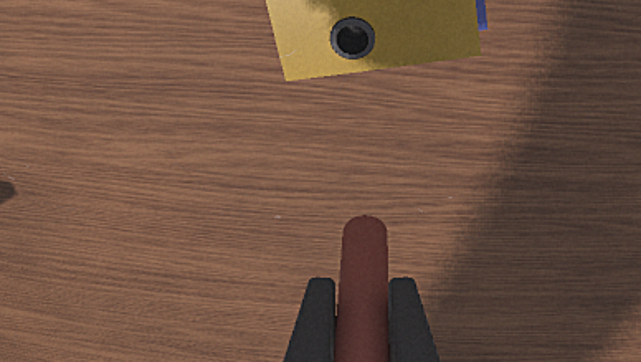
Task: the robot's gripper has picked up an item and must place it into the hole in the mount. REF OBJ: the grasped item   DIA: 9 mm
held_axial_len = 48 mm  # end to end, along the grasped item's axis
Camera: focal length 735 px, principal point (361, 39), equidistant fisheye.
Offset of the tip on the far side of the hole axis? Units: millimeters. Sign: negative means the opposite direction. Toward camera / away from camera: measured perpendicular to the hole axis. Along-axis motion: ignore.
3

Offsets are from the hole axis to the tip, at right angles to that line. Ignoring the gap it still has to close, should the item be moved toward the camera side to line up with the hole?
Yes

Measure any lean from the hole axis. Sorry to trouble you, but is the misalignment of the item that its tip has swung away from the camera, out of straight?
Yes

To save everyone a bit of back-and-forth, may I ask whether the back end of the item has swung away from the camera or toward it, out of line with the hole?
Toward

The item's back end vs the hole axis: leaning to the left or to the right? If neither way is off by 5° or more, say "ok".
ok

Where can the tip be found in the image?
(365, 233)

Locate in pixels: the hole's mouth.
(352, 40)

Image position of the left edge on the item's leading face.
(342, 232)

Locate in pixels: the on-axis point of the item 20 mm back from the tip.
(363, 296)

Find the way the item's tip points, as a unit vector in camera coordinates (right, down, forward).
[0.02, -0.34, 0.94]

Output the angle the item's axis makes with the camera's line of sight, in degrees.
35.0

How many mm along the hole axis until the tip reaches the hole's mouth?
79 mm

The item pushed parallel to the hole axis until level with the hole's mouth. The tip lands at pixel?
(374, 50)
